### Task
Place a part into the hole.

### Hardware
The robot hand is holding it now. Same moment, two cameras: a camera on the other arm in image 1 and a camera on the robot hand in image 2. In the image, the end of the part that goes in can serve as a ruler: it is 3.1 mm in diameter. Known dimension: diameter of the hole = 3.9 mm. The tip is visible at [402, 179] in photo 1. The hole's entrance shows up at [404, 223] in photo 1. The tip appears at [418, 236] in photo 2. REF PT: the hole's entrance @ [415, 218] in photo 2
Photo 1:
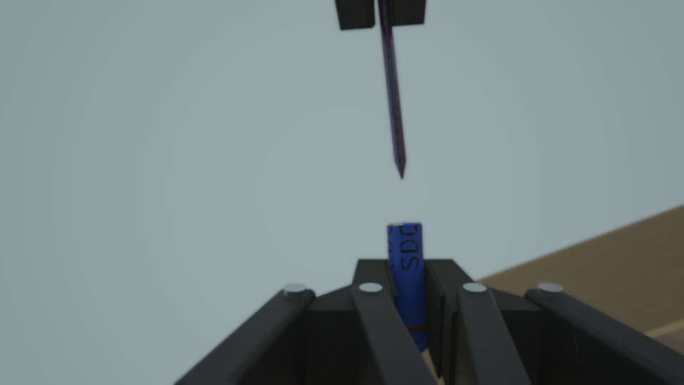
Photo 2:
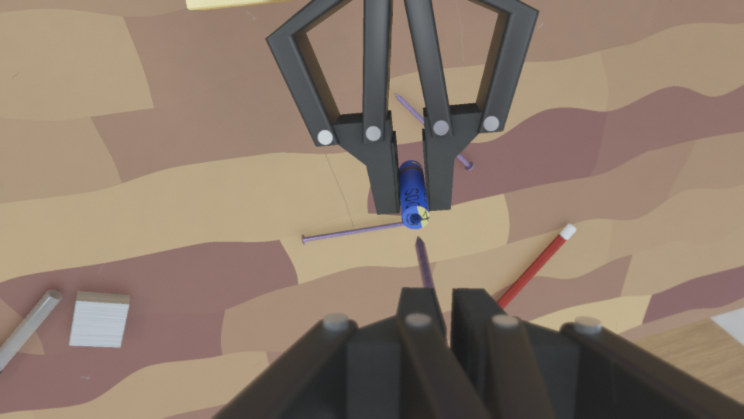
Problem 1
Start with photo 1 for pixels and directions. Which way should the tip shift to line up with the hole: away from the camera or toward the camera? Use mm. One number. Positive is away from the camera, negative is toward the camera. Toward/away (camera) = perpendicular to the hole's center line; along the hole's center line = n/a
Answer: 1

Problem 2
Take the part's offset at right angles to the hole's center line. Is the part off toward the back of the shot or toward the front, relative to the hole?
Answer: Toward the front

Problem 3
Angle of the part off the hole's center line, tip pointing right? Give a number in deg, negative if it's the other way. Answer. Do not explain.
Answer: 4

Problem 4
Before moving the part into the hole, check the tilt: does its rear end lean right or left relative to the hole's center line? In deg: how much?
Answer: left, 4 deg
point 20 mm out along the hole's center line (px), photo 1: [401, 142]
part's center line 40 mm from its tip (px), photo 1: [385, 19]
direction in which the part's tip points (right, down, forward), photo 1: [0.10, 0.99, -0.04]
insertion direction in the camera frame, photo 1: [0.04, 1.00, -0.03]
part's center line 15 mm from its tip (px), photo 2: [424, 268]
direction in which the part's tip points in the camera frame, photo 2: [-0.05, -0.54, 0.84]
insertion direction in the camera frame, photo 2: [0.01, -0.54, 0.84]
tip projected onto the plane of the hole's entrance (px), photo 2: [416, 216]
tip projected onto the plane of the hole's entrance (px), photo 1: [404, 223]

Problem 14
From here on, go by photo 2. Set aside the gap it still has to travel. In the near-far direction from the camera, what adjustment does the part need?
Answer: Move it farther from the camera.

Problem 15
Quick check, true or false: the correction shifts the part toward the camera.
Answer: False

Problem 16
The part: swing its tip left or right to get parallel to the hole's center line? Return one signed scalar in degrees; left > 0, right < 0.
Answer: -4

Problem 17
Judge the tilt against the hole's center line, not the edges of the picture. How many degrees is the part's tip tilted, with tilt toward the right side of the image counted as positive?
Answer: -4°
